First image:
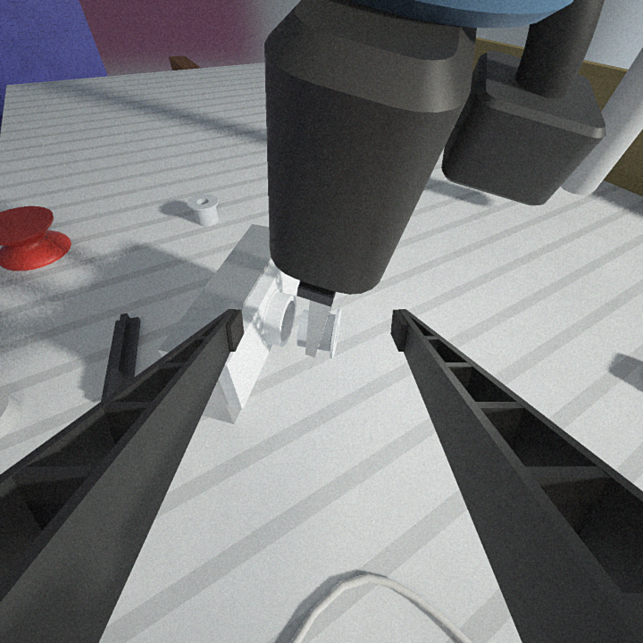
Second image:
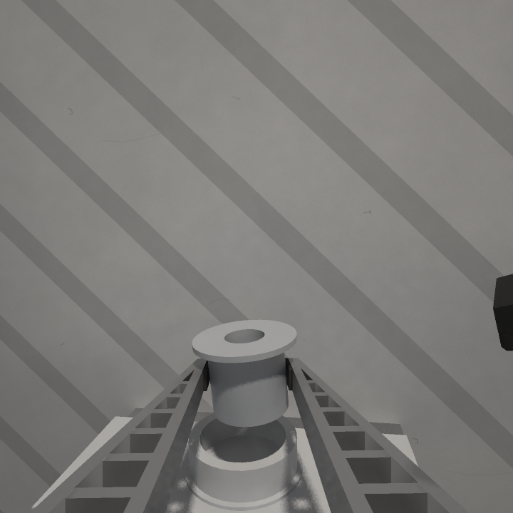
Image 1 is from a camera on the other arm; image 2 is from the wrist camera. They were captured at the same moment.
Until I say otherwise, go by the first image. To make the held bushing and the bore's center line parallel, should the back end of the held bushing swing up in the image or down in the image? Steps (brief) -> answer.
Leading end at [301, 327]
20 mm back along its center line: [328, 332]
If it were straight, that would be at [327, 333]
The difference has a component of 1.5 px up in the image
At about 1.37 px/mm, that's 1.5 / 1.37 = 1.1 mm
Its back end leans asin(1.1 / 20) = 3° that way, so its leading end points down in the image
So: Down
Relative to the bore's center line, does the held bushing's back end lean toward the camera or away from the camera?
Away
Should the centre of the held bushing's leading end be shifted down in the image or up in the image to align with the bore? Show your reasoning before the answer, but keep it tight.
Leading end at [301, 327], bore at [288, 321]
Gap along the axis ≈ 11.4 mm
Pushed straight in, it lands at [286, 324]
Its miss has a component of 3.8 px down in the image
Scale that way ≈ 1.34 px/mm
Offset = 3.8 / 1.34 = 2.8 mm
So: Up
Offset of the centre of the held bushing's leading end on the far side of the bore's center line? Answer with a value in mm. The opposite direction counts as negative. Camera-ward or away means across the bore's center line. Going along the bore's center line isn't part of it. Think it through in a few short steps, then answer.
The first image: leading end at [301, 327], bore at [288, 321]
The second image: leading end at [251, 405], bore at [243, 434]
Let g be the gap along the axis, d the offset away from the first image's camera, and s the offset downward in the first image
s ≈ 2.8 mm
In the first image it looks 10.6 mm out along the axis: 0.97 g + 0.25 d = 10.6
In the second image it looks 3.2 mm across the axis (right is positive): -0.46 d + 0.89 s = 3.2
Solving: g = 11.3 mm, d = -1.5 mm
So: -1.5
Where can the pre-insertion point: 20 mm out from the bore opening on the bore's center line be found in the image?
[313, 326]
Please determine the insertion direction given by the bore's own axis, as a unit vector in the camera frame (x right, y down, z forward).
[-0.97, -0.21, 0.15]
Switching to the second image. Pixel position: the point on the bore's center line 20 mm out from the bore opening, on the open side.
[241, 383]
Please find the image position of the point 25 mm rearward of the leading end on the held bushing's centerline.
[244, 340]
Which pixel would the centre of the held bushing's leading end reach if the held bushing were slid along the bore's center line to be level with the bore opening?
[251, 434]
